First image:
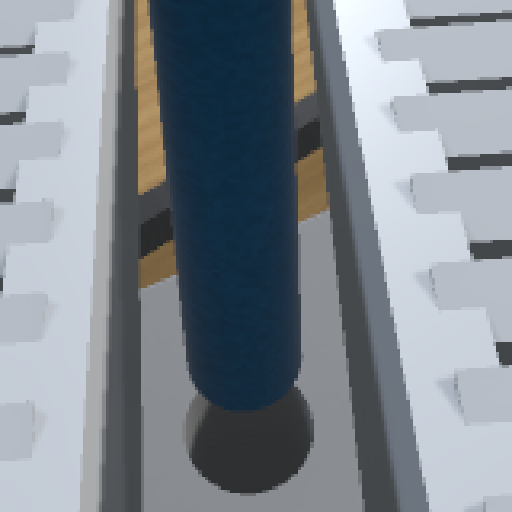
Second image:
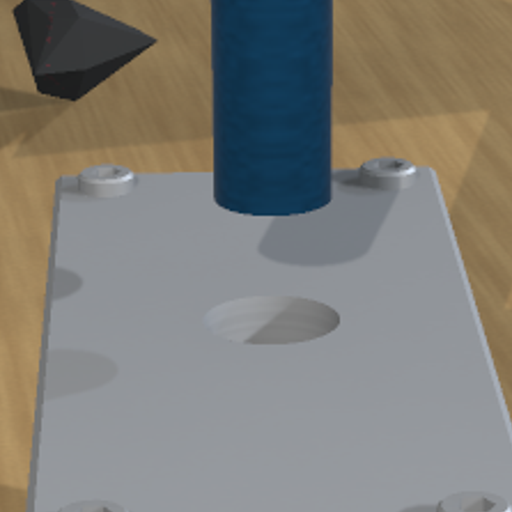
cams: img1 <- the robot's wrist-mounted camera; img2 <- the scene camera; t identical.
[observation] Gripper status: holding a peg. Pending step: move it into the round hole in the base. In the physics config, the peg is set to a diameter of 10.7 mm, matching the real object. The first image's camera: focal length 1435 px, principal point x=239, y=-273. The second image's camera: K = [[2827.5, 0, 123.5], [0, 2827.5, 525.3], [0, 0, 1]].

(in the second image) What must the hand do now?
It's lined up and straight, so guide it straight in.
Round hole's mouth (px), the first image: x=248, y=428
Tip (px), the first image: x=244, y=356
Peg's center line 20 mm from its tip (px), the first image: x=235, y=221
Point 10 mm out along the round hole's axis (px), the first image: x=244, y=369
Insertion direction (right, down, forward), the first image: [0.04, 0.82, 0.57]
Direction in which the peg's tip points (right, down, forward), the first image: [0.04, 0.82, 0.57]
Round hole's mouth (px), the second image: x=271, y=319
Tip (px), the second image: x=273, y=197
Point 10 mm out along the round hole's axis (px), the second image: x=270, y=216
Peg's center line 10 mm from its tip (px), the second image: x=272, y=89
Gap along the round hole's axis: 12 mm
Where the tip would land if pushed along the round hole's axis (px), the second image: x=273, y=319
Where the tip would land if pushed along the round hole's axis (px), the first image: x=248, y=426
